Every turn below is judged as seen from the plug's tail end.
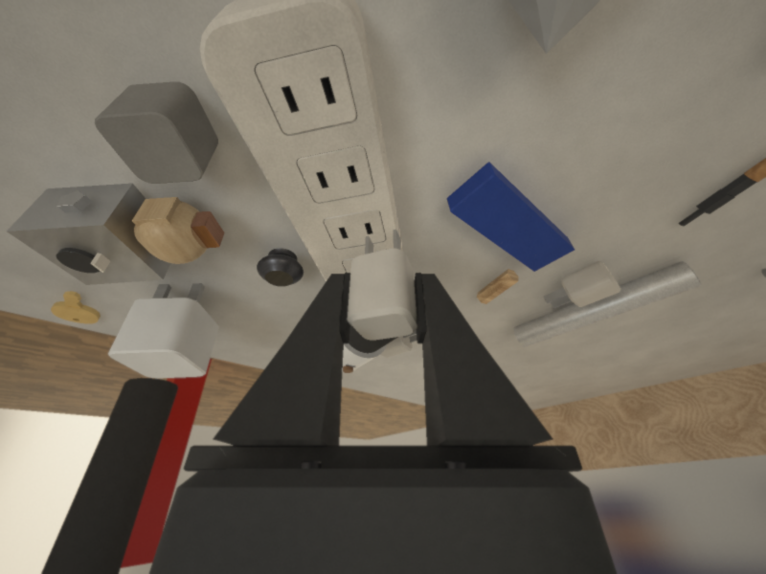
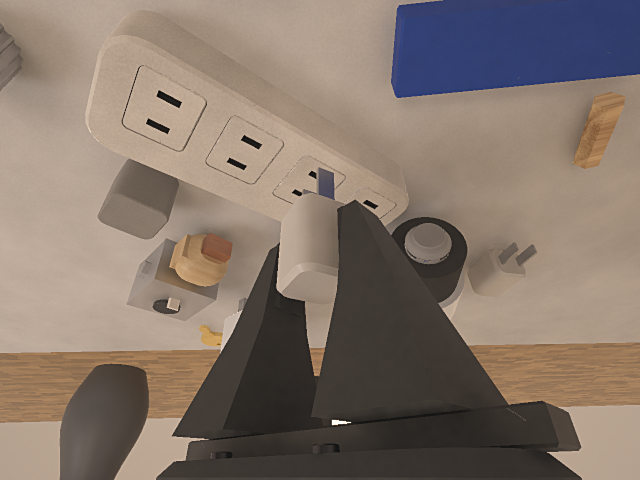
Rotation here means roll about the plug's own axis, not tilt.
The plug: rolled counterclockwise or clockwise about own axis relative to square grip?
counterclockwise
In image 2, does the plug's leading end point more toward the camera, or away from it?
away
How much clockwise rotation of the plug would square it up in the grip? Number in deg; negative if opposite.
19
